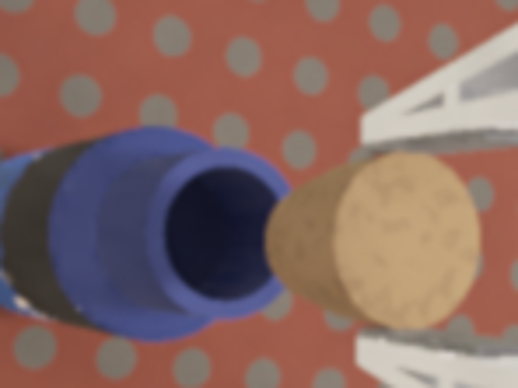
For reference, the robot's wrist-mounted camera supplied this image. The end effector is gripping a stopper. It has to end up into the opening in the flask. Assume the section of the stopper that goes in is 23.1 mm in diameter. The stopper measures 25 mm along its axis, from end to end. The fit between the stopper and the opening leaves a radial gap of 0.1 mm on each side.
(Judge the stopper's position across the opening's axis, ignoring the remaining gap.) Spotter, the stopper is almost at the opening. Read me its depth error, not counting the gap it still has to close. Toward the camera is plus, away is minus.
-5.3 mm
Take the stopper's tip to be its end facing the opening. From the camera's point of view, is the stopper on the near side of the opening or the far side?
The far side.
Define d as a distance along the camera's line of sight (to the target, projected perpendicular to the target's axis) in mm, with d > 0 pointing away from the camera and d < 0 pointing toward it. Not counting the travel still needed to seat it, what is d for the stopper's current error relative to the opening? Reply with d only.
5.3
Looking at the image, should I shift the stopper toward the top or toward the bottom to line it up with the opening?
Shift it toward the top of the image.
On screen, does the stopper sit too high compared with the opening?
No
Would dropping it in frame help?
No
